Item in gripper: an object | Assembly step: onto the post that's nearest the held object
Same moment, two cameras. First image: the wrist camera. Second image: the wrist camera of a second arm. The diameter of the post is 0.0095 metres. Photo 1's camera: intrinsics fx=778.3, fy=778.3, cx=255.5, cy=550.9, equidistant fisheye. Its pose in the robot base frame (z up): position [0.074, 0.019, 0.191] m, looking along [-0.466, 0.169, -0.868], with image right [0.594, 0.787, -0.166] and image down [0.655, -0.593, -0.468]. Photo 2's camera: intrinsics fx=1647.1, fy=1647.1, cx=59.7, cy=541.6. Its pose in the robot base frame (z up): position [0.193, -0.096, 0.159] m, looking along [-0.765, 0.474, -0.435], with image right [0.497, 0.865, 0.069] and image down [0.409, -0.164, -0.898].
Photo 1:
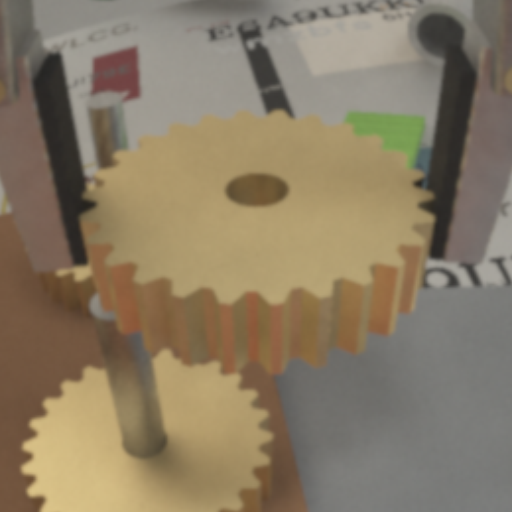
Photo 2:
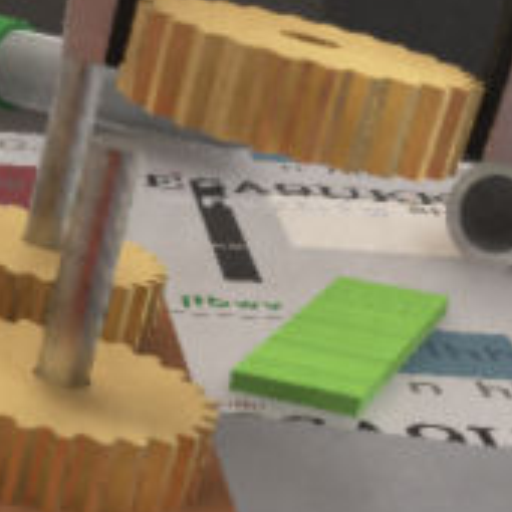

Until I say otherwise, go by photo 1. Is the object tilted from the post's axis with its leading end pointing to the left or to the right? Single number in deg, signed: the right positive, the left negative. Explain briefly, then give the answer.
Leading end at (258, 256)
10 mm back along its center line: (257, 208)
If it were straight, that would be at (257, 208)
The difference has a component of 0.0 px to the right
At about 6.24 px/mm, that's 0.0 / 6.24 = 0.0 mm
Its rear end leans asin(0.0 / 10) = 0° that way
Answer: 0

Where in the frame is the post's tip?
(115, 302)

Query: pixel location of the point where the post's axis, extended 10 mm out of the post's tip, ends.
(107, 259)

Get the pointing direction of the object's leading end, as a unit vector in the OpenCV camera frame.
[0.02, 0.50, 0.87]

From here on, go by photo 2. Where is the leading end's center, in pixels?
(286, 126)

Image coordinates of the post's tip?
(117, 143)

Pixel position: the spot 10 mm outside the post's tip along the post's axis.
(131, 81)

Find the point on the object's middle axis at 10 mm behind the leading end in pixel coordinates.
(303, 63)

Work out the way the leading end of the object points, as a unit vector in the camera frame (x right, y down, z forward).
[-0.22, 0.88, 0.42]

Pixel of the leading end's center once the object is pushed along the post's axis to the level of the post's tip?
(270, 181)

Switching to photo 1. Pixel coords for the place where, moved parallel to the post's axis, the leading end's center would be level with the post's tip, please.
(259, 295)

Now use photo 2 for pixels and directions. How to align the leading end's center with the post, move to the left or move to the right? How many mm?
Left, 25.5 mm

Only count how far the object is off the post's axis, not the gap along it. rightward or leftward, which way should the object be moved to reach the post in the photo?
leftward
